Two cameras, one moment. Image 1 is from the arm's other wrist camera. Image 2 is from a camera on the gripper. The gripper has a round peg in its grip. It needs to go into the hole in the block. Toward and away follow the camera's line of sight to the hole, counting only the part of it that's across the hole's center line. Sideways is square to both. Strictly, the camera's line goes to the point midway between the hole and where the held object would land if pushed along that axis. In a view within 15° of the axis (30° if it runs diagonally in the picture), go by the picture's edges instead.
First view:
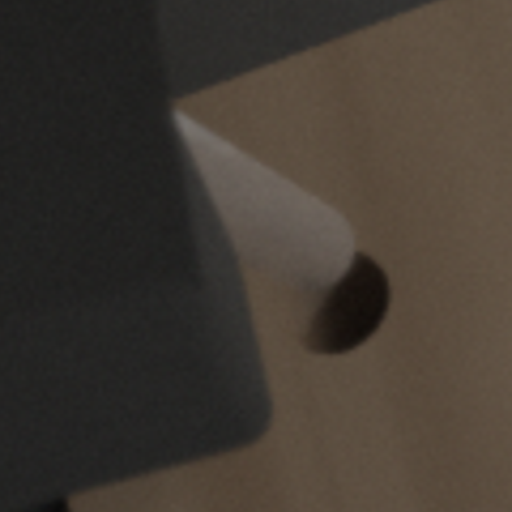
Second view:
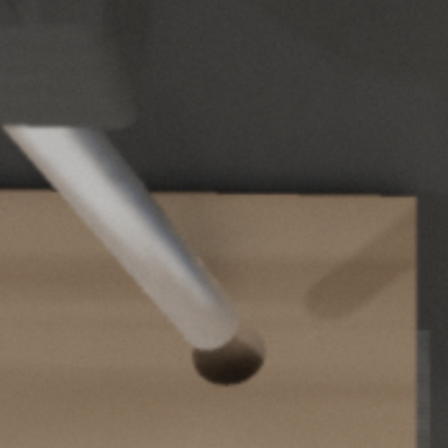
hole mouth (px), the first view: [336, 301]
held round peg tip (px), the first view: [311, 248]
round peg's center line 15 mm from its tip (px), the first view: [229, 203]
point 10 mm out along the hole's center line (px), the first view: [260, 238]
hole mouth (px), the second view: [229, 353]
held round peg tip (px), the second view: [213, 325]
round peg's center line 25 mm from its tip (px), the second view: [89, 172]
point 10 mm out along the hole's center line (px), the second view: [222, 293]
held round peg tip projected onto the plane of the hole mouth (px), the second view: [220, 372]
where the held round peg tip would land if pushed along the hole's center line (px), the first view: [370, 299]

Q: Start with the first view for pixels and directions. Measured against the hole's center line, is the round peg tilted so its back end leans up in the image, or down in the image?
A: down

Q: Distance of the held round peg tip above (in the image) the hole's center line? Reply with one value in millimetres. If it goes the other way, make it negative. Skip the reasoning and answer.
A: 1

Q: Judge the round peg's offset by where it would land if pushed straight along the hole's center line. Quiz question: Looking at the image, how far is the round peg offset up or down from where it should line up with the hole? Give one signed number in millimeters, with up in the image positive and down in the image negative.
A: +1 mm

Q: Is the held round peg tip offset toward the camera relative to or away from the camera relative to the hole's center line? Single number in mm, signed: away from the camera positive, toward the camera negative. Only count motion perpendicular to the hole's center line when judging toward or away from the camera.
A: -2

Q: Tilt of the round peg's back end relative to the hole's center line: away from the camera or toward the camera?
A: toward

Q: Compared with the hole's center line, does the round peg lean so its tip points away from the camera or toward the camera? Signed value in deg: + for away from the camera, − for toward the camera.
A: 16

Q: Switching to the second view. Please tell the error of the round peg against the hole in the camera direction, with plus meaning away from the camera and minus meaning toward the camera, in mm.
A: -2 mm

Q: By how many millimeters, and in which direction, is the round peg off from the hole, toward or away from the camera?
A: 2 mm toward the camera
